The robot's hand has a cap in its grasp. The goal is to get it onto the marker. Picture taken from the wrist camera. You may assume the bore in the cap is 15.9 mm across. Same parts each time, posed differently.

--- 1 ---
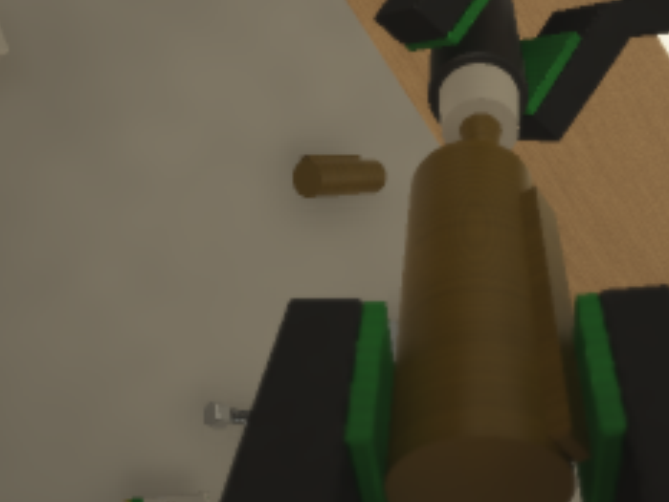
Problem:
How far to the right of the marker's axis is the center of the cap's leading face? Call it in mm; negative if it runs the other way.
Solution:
-2
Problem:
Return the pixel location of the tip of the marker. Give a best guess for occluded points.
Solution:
(482, 155)

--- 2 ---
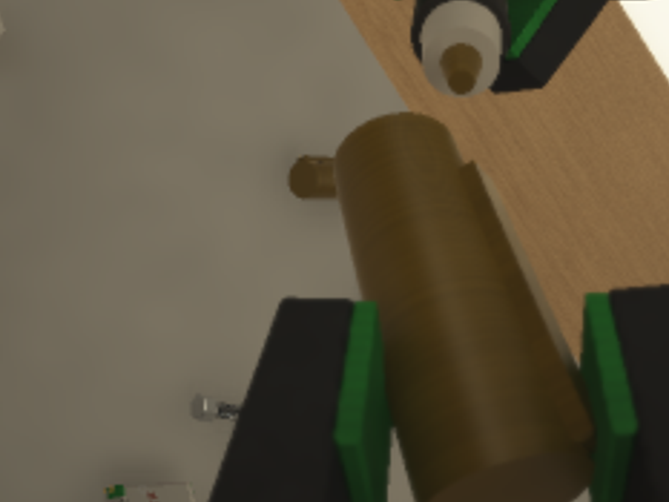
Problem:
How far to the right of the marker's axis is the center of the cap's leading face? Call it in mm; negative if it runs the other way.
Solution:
-9
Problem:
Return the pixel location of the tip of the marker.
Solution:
(461, 82)

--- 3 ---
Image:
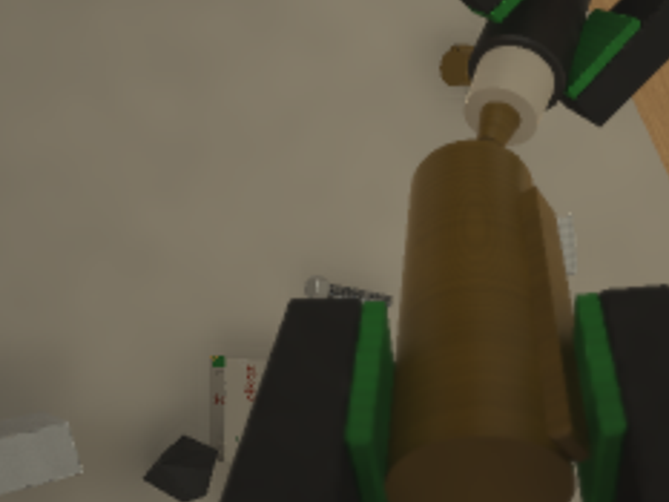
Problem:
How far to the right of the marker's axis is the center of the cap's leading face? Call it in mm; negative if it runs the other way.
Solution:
0
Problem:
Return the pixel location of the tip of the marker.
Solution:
(489, 146)

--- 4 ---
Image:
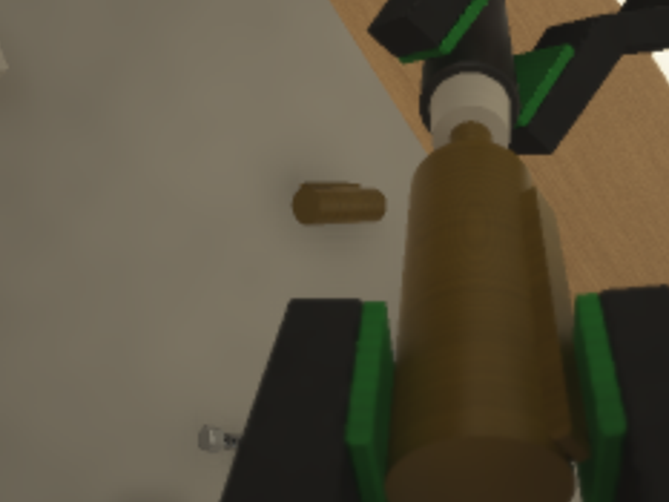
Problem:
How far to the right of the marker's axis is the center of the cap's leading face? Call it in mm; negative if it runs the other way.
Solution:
0
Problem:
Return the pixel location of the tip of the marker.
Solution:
(471, 162)

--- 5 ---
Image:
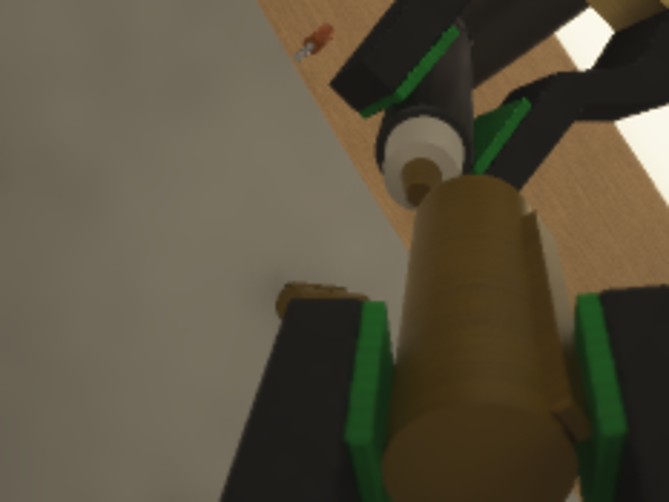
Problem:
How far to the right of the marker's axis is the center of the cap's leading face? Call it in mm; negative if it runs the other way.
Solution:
9
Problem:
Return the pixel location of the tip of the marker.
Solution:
(419, 195)

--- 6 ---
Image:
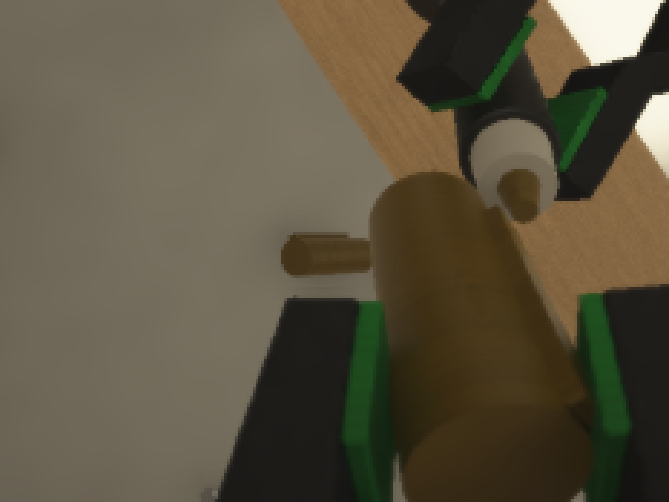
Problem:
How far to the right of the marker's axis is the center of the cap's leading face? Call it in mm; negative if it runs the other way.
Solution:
-15
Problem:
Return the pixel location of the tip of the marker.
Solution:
(524, 211)

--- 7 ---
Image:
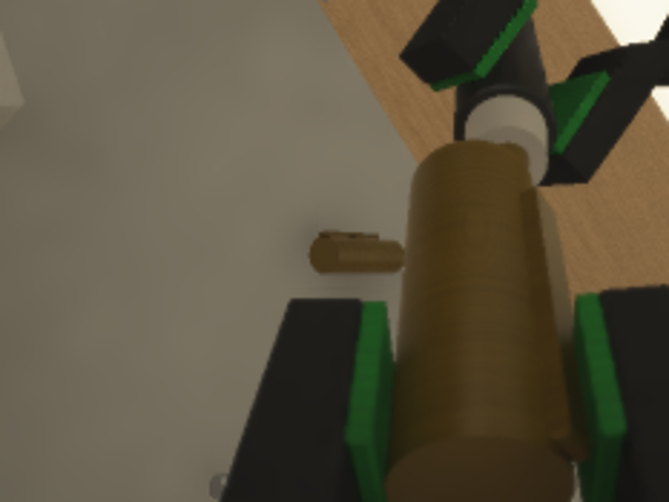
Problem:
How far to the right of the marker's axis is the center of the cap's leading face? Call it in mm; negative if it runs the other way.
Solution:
-6
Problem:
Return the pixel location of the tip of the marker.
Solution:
(509, 184)
